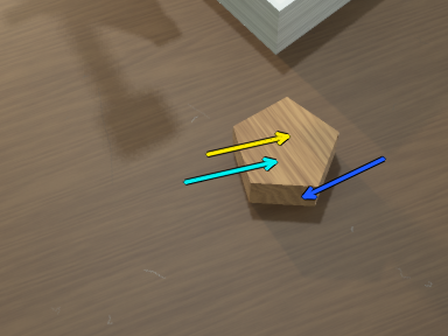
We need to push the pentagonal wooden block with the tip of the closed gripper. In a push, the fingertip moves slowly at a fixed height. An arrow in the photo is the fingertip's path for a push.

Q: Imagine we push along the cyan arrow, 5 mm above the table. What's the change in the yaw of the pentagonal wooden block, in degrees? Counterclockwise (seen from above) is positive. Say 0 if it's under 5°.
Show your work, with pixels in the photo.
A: The push goes from (185, 182) to (274, 161).
In the photo, it goes mostly right.
The center of mass is at (284, 154). Projected to the push's height, it's at (283, 161).
The push's line passes through the center of mass.
Pushing right, through the center of mass, slides it with almost no turn.
Answer: 0
